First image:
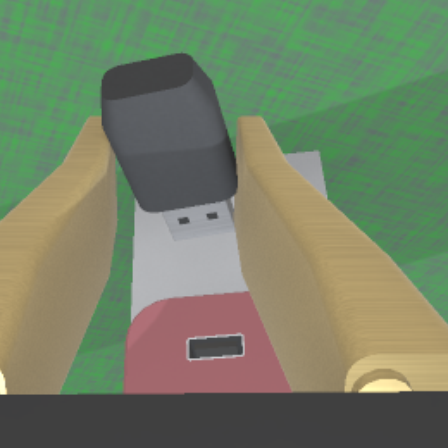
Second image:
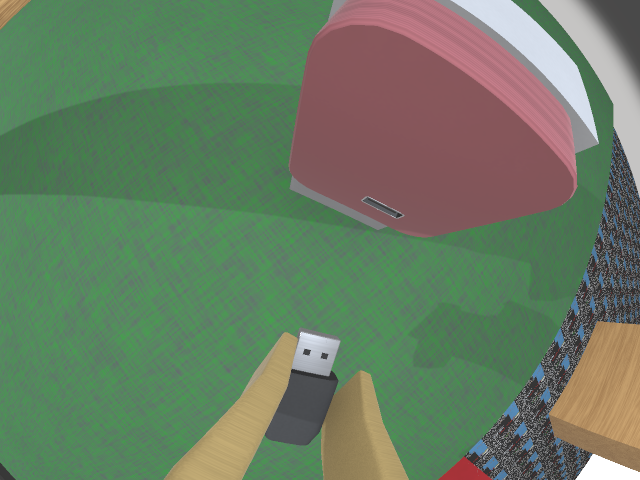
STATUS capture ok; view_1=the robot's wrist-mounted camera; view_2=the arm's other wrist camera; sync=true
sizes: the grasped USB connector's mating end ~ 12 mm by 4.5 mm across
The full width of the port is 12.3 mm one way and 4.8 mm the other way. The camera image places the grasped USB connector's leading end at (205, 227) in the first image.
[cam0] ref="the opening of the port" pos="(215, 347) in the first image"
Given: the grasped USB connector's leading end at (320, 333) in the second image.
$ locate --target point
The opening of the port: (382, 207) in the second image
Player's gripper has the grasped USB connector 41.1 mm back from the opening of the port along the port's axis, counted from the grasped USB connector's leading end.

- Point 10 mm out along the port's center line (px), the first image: (210, 325)
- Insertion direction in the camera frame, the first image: [0.13, 0.66, 0.74]
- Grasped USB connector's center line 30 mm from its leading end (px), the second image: (293, 417)
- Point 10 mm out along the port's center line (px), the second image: (371, 238)
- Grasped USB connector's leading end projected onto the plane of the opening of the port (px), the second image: (371, 206)
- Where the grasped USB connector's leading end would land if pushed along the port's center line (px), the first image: (225, 333)
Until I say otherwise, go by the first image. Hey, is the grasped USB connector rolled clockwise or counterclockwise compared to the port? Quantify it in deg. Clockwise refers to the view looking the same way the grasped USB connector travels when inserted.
0 degrees
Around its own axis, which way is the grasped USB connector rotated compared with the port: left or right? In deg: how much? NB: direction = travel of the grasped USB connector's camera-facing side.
0 degrees
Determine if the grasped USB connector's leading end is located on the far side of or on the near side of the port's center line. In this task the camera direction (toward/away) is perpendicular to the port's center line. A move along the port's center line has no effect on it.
Far side
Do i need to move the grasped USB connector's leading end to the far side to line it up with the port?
No
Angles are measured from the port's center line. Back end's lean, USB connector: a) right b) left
b
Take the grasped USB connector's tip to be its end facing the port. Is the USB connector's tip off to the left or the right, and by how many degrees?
The right, 6°
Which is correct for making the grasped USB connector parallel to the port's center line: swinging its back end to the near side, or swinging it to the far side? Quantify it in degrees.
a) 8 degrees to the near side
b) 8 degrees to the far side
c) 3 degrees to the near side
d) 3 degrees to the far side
c
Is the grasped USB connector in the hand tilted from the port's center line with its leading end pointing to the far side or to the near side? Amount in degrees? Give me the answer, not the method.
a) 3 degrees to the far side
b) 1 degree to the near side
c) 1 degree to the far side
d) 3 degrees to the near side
d
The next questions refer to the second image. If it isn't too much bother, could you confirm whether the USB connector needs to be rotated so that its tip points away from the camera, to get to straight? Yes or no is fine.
Yes
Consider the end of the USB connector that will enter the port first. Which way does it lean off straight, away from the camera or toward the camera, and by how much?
Toward the camera, 4°
